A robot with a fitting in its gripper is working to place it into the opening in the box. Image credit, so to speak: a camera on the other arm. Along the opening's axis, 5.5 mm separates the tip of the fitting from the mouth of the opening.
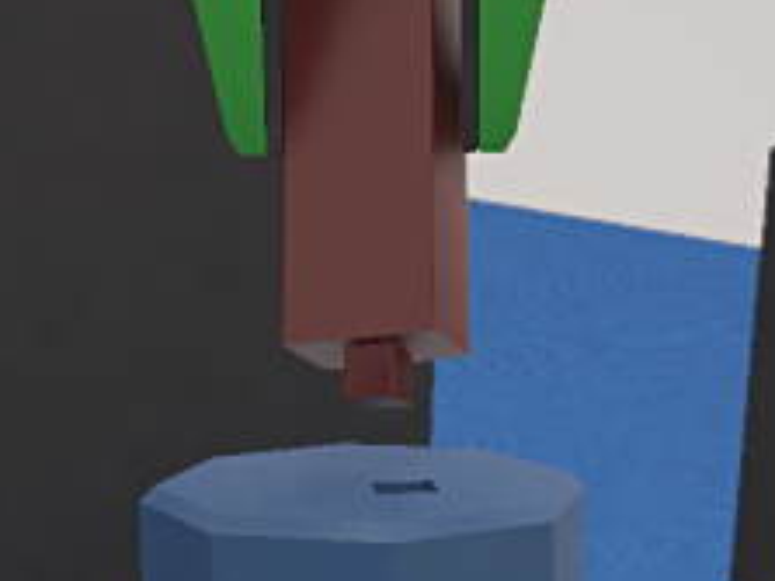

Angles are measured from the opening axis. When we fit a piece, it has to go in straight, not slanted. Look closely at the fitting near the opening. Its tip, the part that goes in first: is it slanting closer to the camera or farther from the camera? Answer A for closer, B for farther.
A
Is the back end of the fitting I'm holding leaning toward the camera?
No.
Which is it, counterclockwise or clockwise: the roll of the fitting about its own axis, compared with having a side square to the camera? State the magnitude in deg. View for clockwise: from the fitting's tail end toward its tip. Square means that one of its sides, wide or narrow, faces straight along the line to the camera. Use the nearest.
Hard to tell from this view: somewhere between 43° clockwise and 13° clockwise. A closer look or another angle would help.
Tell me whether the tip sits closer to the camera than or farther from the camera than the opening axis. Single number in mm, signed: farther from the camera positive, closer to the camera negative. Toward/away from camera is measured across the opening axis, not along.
11.0
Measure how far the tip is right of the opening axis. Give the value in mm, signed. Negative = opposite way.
-2.2
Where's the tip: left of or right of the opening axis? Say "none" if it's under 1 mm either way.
left
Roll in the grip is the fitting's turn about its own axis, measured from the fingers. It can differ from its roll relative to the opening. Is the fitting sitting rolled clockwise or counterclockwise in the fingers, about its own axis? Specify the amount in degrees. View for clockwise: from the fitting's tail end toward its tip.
Can't tell exactly from this view: probably between 44° clockwise and 14° clockwise. I'd look again from closer, or from another side.
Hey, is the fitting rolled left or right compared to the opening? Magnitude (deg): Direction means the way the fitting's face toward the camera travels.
Can't tell exactly from this view: probably between 42° left and 12° left. I'd look again from closer, or from another side.
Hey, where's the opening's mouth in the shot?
(404, 486)
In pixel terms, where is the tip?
(378, 402)
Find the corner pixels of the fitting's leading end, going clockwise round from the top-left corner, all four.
(342, 399), (394, 395), (413, 406), (362, 410)
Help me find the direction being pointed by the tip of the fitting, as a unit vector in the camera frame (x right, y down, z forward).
[0.00, 0.99, -0.17]
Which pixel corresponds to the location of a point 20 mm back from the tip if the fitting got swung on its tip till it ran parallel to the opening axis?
(375, 177)
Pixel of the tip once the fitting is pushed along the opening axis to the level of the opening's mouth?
(378, 463)
